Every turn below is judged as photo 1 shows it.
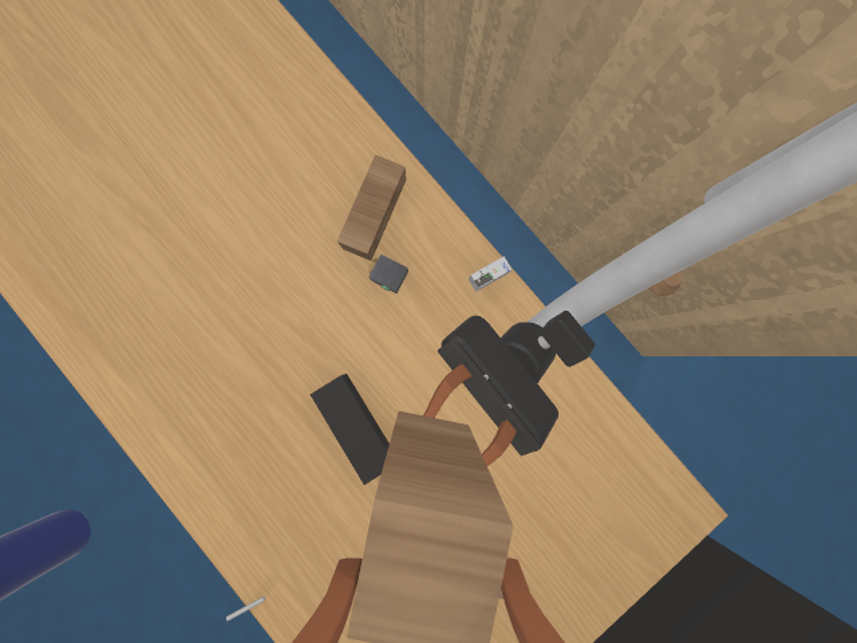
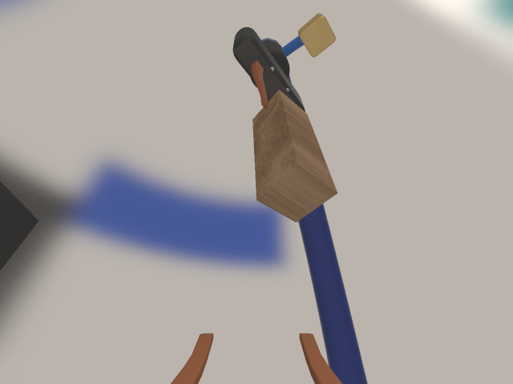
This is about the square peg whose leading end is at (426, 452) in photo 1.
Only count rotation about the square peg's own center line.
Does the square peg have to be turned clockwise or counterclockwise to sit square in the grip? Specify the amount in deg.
11° counterclockwise
